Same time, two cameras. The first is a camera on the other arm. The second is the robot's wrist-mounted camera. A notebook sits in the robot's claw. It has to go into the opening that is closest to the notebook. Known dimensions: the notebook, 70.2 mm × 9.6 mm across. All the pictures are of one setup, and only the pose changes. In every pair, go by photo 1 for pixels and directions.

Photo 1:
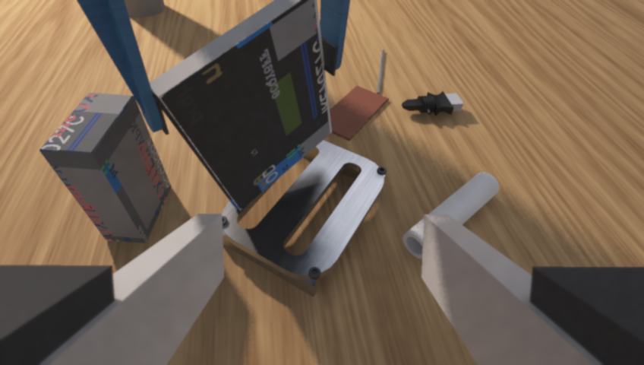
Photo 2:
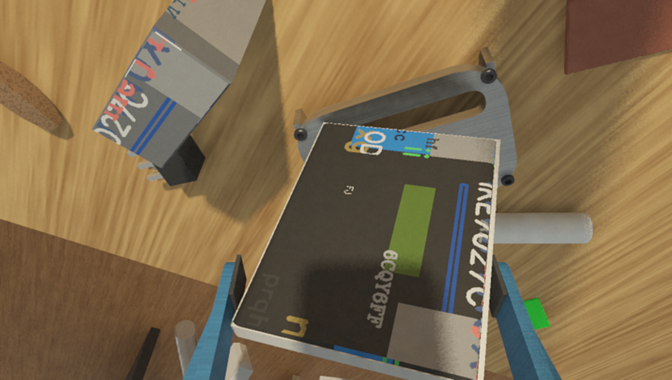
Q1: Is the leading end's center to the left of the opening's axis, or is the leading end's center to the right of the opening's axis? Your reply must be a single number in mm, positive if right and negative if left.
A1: 1.5
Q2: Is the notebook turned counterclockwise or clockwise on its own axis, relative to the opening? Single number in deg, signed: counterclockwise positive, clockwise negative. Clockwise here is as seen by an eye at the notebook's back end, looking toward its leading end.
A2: -16.1
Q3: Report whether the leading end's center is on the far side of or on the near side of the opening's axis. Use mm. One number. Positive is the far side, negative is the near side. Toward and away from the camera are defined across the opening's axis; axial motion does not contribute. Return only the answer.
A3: 3.1
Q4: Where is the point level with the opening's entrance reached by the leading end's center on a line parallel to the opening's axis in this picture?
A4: [283, 178]
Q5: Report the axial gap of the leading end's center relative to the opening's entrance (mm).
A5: 10.3

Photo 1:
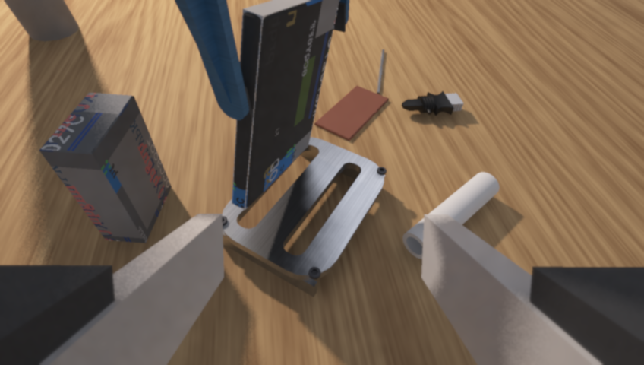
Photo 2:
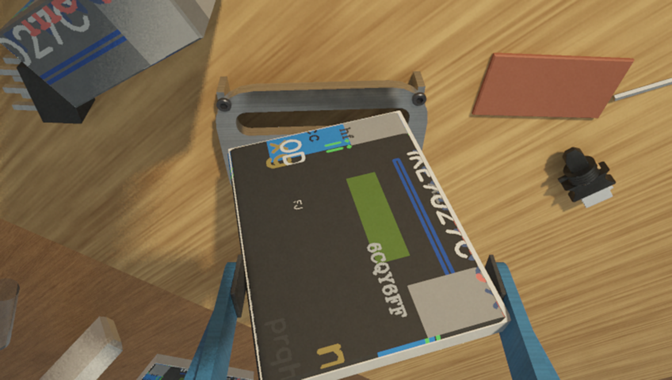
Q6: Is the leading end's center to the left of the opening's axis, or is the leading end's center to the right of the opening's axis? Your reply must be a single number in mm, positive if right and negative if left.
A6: -3.5
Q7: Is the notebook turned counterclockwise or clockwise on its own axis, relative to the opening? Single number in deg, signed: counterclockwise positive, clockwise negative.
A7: 4.5
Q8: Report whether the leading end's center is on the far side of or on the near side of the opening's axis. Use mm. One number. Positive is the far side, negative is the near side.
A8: -1.6
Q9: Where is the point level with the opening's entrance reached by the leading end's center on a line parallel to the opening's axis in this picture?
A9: [275, 184]
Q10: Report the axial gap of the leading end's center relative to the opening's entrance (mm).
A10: 11.7

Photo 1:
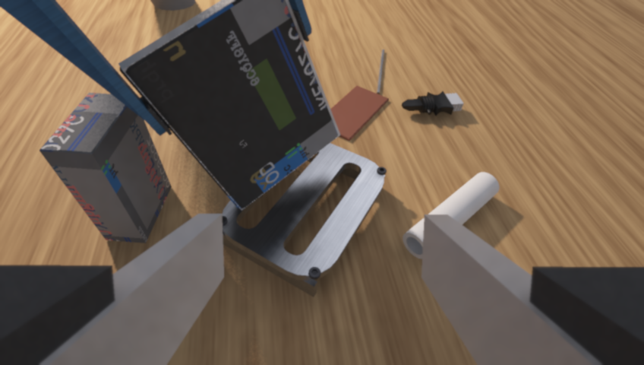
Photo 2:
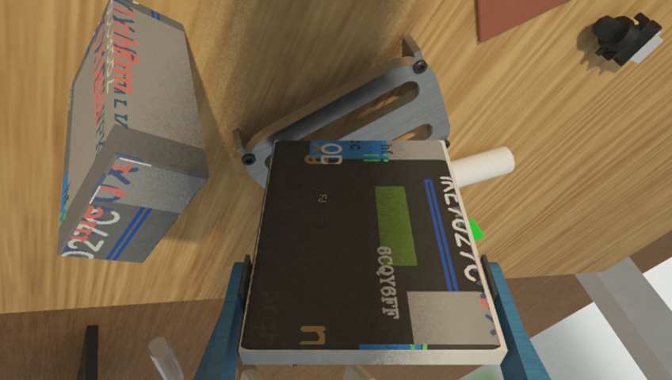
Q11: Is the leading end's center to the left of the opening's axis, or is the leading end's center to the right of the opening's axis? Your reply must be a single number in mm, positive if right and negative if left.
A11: 4.4
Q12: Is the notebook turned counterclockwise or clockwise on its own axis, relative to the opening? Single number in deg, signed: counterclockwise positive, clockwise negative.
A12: -24.3
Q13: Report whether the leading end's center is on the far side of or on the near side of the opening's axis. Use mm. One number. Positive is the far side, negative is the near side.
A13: 0.2
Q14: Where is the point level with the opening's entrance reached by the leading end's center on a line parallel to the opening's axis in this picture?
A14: [289, 181]
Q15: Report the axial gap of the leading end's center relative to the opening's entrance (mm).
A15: 11.0
